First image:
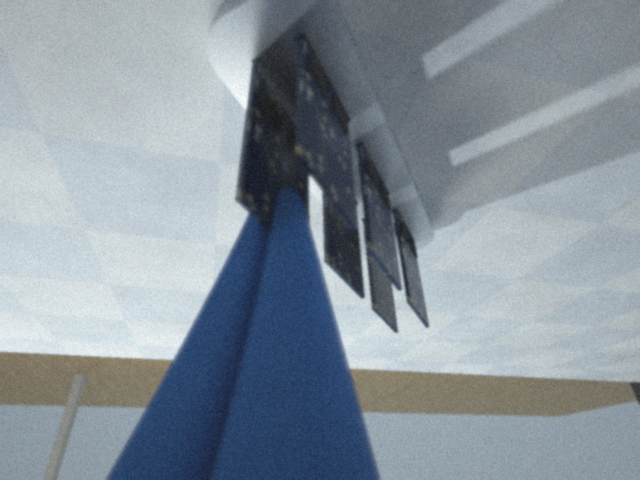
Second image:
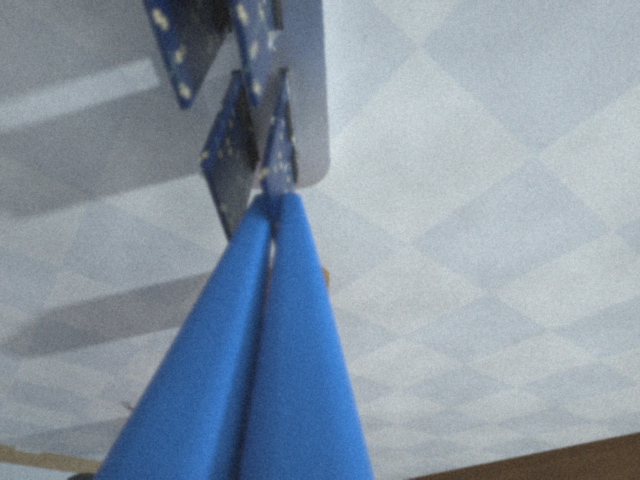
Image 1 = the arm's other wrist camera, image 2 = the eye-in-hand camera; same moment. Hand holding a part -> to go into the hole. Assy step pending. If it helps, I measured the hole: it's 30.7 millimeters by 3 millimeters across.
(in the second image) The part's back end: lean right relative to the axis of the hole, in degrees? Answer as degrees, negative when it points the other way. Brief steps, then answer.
Tip at (290, 119)
30 mm back along its center line: (281, 181)
If it were straight, that would be at (281, 181)
The difference has a component of 0.5 px left
At about 4.0 px/mm, that's 0.5 / 4.0 = 0.1 mm
Its back end leans asin(0.1 / 30) = 0° that way
Answer: 0
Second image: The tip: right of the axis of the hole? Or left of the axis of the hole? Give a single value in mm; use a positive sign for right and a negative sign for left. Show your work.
Tip at (290, 119), hole at (289, 118)
Gap along the axis ≈ 0.2 mm
Pushed straight in, it lands at (291, 119)
Its miss has a component of 1.7 px right
Scale that way ≈ 3.3 px/mm
Offset = 1.7 / 3.3 = 0.5 mm
Answer: +0.5
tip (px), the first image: (283, 102)
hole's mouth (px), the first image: (285, 101)
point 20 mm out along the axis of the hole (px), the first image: (282, 150)
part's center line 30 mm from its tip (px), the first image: (279, 179)
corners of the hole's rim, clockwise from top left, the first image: (250, 60), (260, 55), (313, 136), (305, 139)
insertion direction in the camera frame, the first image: [-0.02, -0.84, 0.54]
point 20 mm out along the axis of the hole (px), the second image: (283, 157)
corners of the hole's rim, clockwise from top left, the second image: (277, 67), (288, 67), (299, 159), (290, 160)
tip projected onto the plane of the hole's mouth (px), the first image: (283, 101)
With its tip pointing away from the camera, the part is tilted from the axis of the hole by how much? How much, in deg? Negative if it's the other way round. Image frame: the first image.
0
